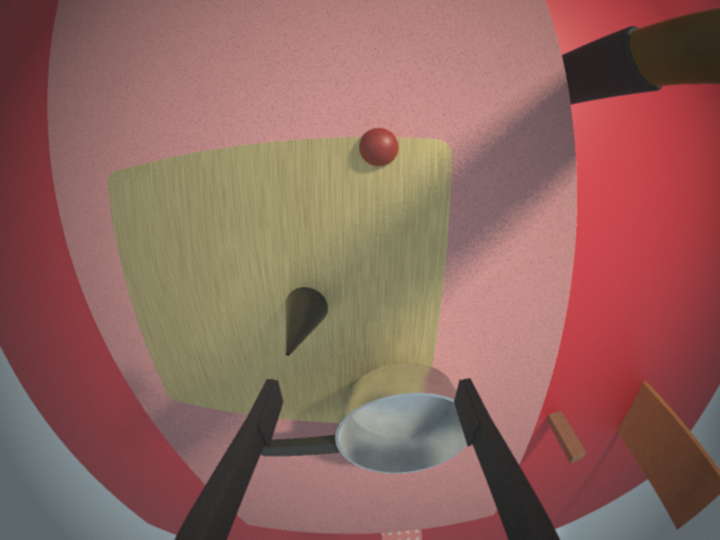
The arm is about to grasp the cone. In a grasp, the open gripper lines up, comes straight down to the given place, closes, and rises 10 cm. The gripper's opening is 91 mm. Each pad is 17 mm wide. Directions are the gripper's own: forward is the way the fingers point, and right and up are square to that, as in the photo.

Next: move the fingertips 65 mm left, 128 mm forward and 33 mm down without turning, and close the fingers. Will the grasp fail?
No.

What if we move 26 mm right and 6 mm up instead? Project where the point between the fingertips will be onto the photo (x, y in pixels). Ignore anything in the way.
(421, 384)

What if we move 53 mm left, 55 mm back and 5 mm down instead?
(239, 483)
